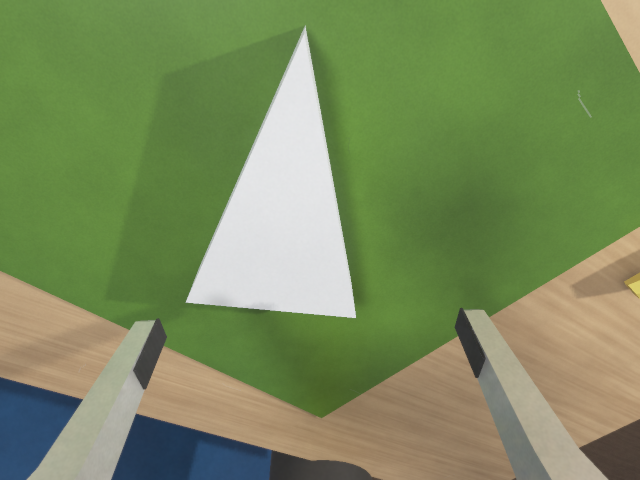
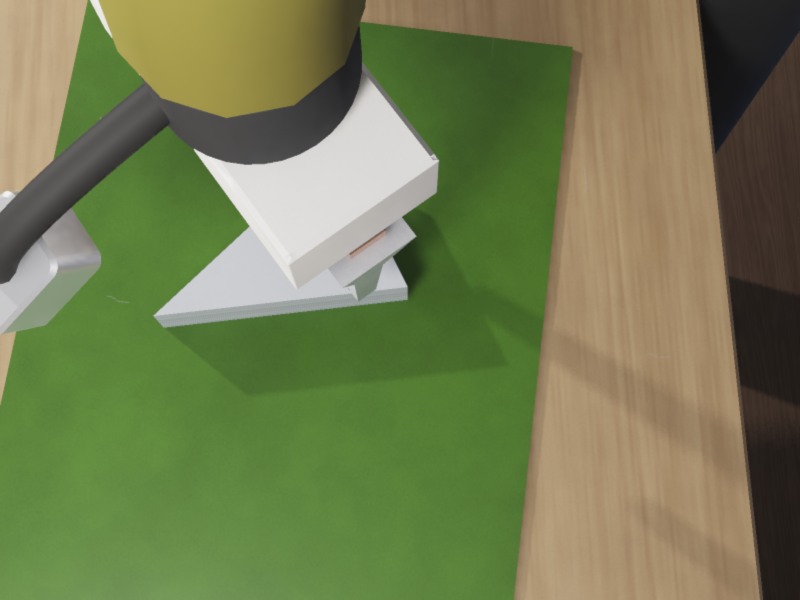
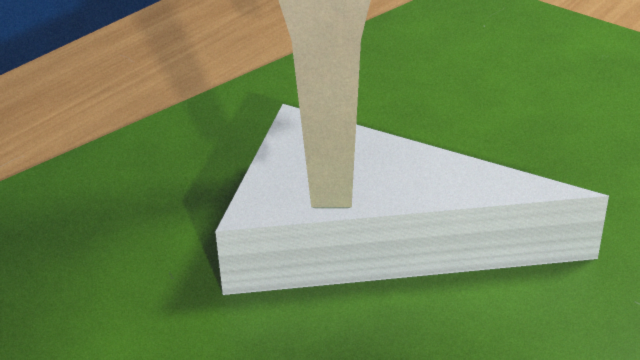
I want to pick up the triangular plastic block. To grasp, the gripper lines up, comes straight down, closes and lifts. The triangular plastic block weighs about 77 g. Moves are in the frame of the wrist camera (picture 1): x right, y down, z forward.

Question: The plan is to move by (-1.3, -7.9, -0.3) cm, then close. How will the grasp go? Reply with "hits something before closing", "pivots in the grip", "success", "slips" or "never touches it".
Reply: success

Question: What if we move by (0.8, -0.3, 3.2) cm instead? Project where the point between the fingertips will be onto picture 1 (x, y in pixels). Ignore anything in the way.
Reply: (331, 297)

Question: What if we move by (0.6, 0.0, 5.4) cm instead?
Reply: (326, 296)

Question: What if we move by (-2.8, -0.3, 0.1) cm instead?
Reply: (221, 313)

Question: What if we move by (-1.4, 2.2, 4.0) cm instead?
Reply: (279, 354)

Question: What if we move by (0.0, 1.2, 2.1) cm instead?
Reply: (311, 340)

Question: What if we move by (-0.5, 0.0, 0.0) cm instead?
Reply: (294, 322)

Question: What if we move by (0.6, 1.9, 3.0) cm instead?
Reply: (326, 353)
